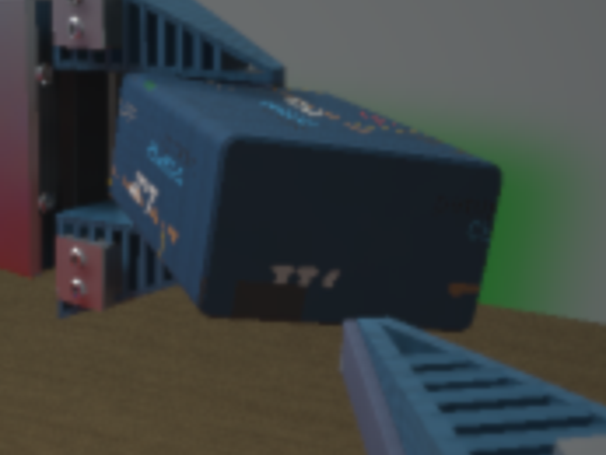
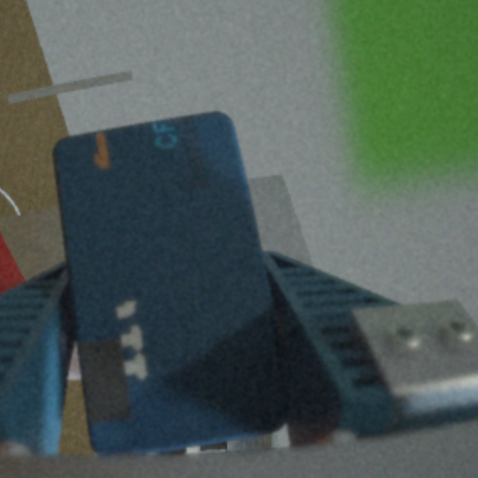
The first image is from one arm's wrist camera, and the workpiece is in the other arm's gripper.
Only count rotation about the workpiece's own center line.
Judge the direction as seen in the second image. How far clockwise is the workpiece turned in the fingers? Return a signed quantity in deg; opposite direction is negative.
-6.6

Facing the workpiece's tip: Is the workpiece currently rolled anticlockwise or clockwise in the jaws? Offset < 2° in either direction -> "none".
clockwise

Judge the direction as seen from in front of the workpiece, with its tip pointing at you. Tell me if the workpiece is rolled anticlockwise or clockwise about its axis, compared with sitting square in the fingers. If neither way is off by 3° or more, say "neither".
clockwise

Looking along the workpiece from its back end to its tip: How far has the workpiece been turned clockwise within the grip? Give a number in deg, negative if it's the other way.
-6.6

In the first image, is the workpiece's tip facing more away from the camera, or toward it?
toward
